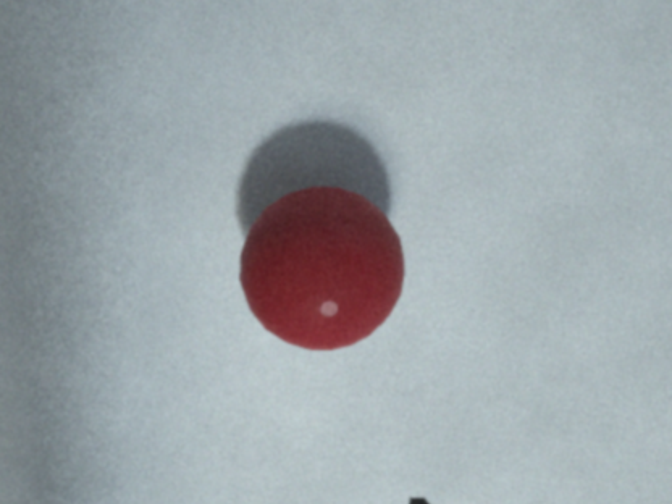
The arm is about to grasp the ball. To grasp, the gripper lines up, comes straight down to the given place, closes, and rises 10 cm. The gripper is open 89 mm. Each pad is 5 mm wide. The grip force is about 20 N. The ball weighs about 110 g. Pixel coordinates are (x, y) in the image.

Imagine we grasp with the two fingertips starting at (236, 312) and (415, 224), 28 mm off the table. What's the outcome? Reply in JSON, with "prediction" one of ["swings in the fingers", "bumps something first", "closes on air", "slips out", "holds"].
{"prediction": "holds"}
